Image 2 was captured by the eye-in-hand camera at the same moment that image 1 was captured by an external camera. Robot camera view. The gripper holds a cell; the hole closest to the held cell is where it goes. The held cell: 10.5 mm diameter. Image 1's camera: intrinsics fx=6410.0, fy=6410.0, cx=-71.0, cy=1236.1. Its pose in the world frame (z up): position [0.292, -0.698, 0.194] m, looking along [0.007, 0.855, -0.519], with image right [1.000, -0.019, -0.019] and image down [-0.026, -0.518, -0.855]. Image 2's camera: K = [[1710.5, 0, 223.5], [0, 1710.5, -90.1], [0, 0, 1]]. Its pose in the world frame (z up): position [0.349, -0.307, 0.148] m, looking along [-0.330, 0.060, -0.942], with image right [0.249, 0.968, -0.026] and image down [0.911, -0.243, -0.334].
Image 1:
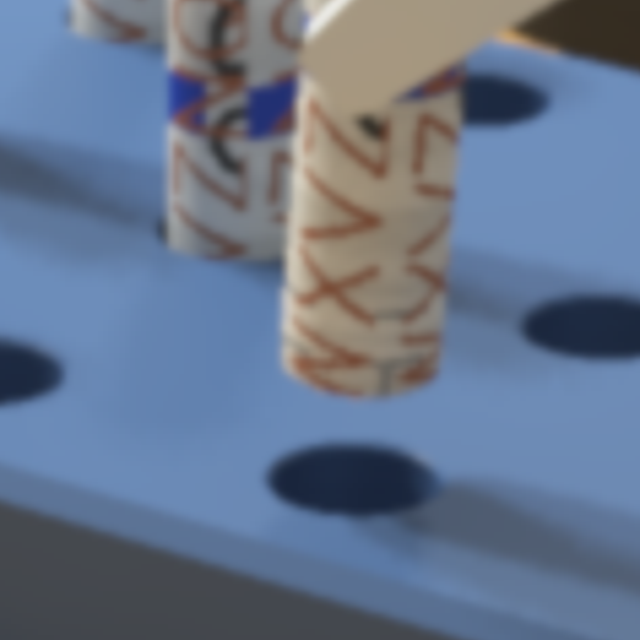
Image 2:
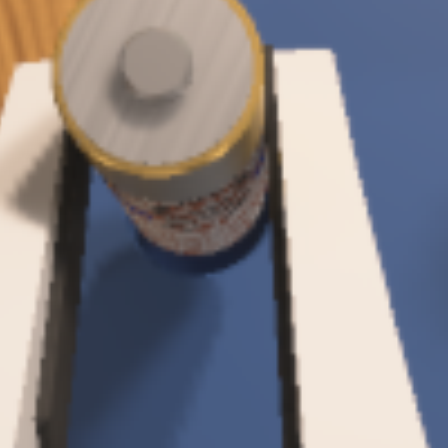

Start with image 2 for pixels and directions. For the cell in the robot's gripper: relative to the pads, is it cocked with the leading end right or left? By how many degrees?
0°
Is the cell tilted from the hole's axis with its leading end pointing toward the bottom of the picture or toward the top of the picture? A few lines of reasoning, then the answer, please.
Leading end at [194, 182]
30 mm back along its center line: [172, 115]
If it were straight, that would be at [172, 85]
The difference has a component of 29.6 px toward the bottom of the picture
At about 17.26 px/mm, that's 29.6 / 17.26 = 1.7 mm
Its back end leans asin(1.7 / 30) = 3° that way, so its leading end points toward the top of the picture
Answer: up
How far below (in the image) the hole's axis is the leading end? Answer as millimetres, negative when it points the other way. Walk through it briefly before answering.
Leading end at [194, 182], hole at [198, 199]
Gap along the axis ≈ 7.9 mm
Pushed straight in, it lands at [198, 201]
Its miss has a component of 2.0 px toward the bottom of the picture
Scale that way ≈ 12.84 px/mm
Offset = 2.0 / 12.84 = 0.2 mm
Answer: +0.2
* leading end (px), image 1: [359, 368]
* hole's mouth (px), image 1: [355, 478]
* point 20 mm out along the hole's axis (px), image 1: [360, 196]
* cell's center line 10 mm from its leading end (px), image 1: [371, 227]
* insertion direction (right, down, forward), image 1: [0.02, 0.85, 0.52]
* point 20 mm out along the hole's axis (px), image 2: [186, 147]
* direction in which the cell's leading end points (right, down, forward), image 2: [0.03, 0.28, 0.96]
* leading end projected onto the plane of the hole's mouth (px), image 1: [357, 478]
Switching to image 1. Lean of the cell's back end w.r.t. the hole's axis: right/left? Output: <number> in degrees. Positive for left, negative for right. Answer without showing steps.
-3
